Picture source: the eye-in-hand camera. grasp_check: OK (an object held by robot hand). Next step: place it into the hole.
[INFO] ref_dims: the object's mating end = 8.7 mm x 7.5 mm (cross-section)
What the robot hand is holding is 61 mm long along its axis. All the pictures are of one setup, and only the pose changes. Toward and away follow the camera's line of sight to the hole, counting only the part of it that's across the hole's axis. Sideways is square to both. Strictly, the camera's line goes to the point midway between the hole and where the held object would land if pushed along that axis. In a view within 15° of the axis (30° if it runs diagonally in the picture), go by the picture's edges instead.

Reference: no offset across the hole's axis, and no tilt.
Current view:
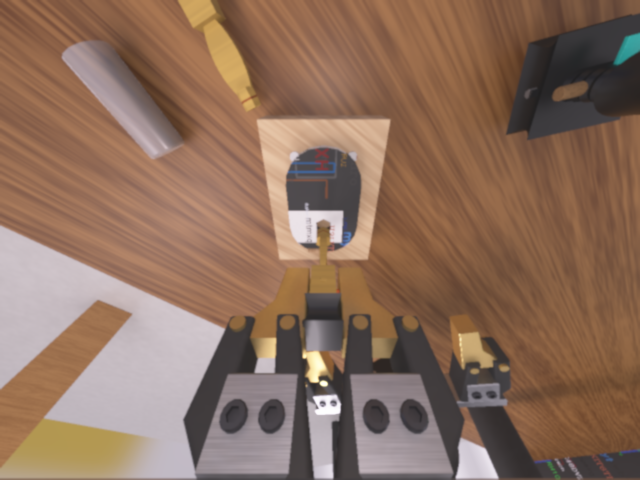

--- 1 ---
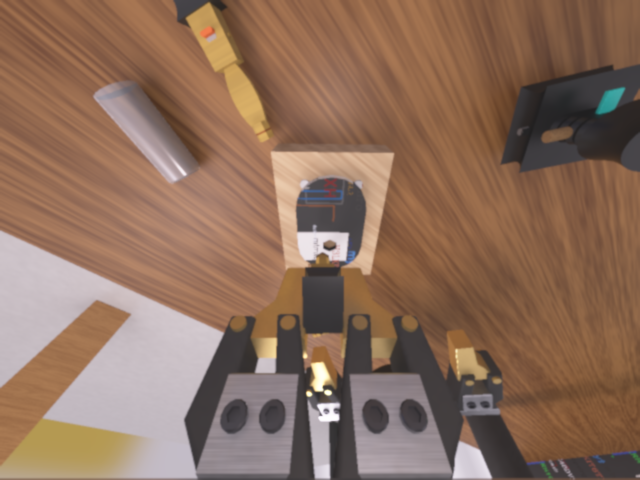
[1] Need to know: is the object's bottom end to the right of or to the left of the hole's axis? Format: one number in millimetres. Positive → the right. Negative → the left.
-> -4.5
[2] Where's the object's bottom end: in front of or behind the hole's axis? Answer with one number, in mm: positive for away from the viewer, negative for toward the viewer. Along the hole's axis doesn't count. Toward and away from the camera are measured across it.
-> 1.6
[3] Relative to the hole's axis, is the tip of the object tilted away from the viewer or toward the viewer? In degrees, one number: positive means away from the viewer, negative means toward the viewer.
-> 28
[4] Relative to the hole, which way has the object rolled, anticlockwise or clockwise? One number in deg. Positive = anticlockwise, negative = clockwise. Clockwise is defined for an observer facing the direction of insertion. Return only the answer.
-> 1

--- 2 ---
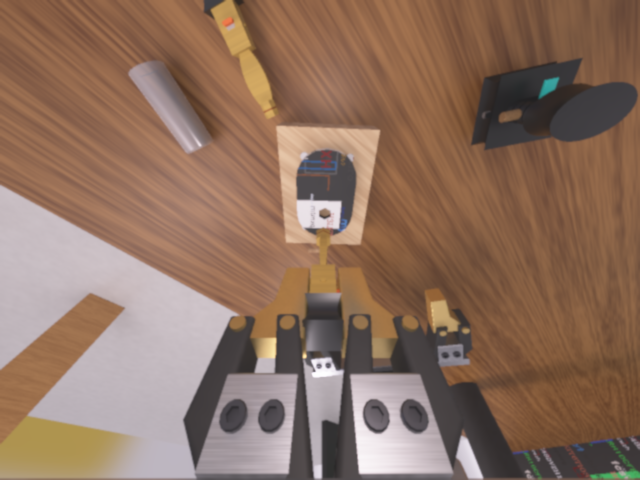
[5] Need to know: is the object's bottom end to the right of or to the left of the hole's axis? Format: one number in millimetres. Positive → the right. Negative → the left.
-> -1.0
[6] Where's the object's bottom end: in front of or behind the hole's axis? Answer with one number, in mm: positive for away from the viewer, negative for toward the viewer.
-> -6.8
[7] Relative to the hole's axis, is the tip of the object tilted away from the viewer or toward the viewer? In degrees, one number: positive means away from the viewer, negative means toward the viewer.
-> 0
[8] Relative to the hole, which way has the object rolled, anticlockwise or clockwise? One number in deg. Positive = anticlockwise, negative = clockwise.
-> 2

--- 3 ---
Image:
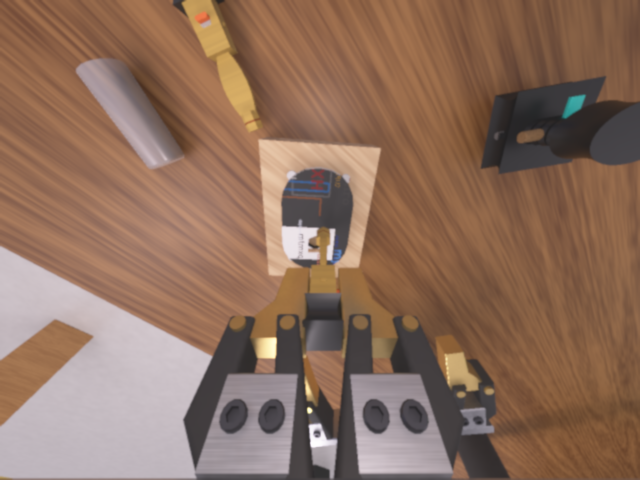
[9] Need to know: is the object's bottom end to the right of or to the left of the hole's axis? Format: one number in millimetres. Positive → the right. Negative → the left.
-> 5.0
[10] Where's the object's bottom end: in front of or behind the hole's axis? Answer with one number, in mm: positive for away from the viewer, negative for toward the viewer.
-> -9.6
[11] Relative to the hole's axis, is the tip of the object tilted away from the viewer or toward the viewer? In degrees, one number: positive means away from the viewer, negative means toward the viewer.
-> -6
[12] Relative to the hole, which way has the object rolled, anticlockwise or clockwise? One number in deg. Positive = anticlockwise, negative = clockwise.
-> 4

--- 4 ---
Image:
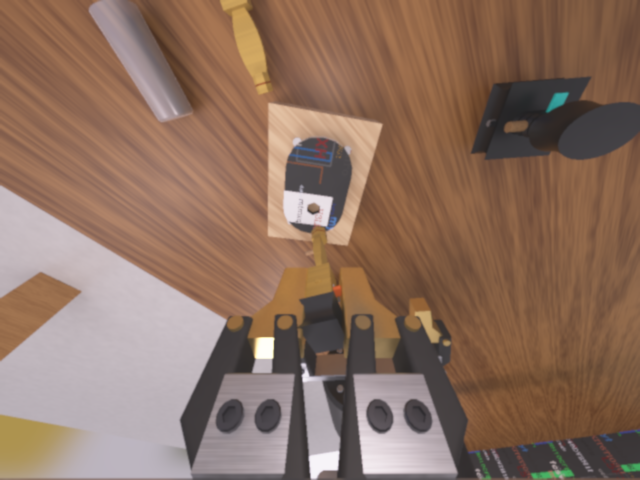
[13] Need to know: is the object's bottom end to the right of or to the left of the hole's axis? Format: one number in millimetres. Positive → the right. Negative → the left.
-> 3.8
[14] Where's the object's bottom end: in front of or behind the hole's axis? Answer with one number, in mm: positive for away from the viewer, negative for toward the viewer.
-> 0.5
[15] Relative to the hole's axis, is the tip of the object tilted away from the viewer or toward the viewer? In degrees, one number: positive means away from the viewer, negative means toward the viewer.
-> -1

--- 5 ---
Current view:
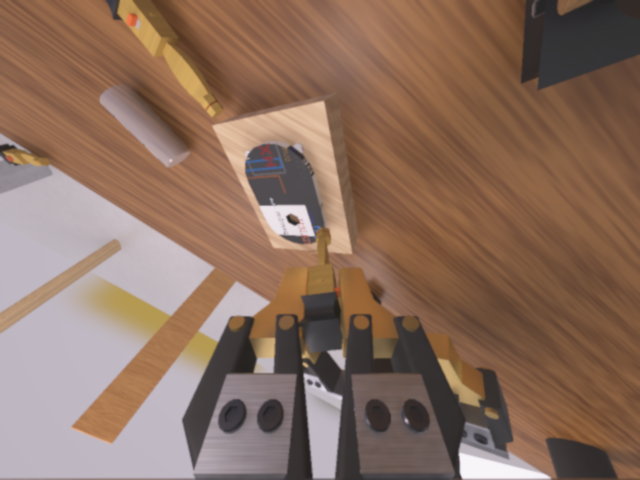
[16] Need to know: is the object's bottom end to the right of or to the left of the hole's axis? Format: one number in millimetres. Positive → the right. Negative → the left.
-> 19.3
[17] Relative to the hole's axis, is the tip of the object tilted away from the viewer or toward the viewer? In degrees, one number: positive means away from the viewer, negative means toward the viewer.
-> 16
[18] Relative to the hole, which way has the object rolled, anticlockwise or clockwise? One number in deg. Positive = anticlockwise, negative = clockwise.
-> -1

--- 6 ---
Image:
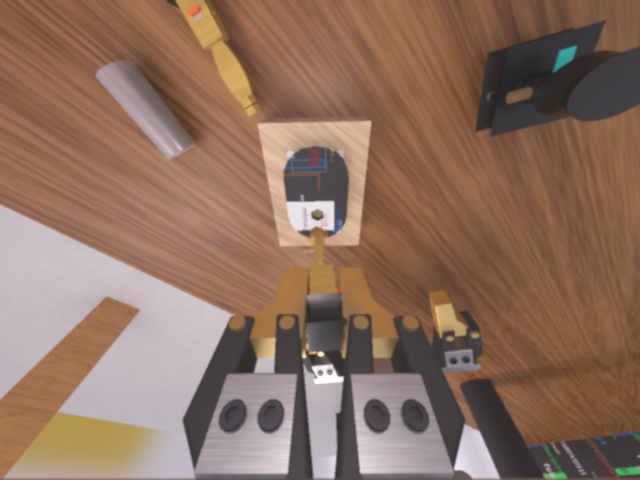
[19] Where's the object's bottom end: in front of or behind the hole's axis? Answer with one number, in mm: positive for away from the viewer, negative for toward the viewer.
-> -4.2
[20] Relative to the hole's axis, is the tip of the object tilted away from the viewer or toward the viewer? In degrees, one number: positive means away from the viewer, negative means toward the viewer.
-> 0
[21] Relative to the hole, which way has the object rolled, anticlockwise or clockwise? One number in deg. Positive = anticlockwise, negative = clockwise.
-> -1

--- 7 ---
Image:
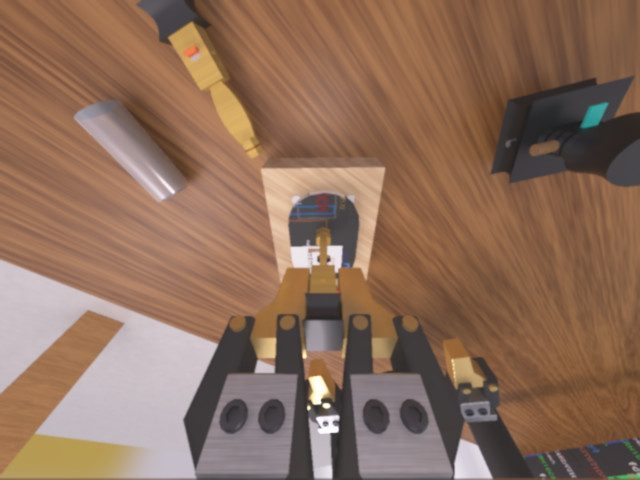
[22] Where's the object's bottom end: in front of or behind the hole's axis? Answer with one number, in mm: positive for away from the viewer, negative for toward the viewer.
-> -20.7
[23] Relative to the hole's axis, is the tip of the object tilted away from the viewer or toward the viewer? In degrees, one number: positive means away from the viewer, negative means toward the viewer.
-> 0
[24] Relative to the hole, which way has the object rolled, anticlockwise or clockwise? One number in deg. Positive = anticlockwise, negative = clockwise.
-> 0
